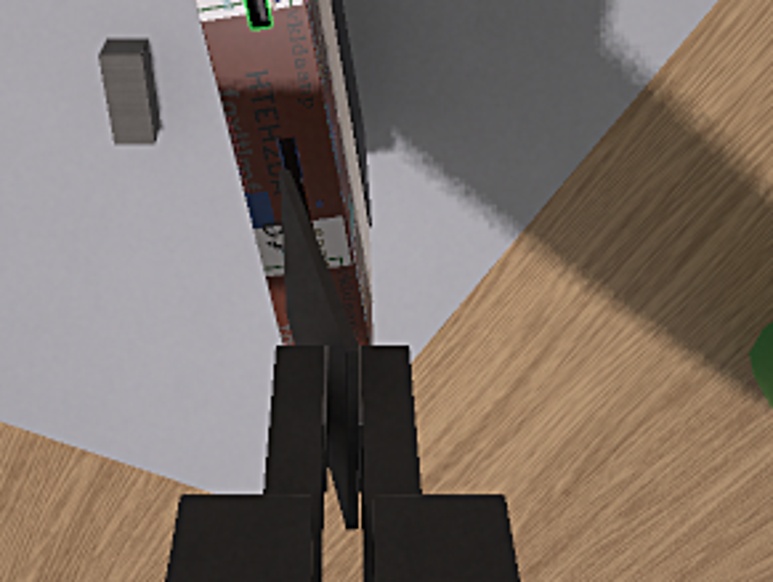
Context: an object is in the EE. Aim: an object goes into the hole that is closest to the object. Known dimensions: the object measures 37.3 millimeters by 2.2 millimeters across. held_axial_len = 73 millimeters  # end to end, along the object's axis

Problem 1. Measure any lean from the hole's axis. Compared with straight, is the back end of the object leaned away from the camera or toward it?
Toward the camera

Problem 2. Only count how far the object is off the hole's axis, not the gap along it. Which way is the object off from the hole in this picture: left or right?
left

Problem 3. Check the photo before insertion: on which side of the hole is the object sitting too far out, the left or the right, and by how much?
The left, 2.2 mm

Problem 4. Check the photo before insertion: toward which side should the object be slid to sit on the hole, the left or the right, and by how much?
The right, 2.2 mm

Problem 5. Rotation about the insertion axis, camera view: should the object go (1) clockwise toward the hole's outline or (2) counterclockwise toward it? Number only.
2

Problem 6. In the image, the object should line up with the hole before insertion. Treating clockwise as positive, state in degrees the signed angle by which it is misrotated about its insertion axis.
+9.5°

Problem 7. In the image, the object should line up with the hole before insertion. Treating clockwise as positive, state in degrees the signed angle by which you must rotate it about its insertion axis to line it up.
-9.5°

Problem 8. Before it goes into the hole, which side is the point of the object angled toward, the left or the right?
It's angled toward the left.

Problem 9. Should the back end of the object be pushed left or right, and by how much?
Left, 11.0°

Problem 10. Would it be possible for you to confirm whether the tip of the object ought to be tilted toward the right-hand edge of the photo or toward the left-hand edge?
It ought to be tilted toward the right-hand edge.

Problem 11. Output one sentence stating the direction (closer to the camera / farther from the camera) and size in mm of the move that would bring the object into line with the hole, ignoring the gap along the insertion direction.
Move it 6.9 mm farther from the camera.

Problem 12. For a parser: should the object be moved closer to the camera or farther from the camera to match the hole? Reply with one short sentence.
It should be moved farther from the camera.
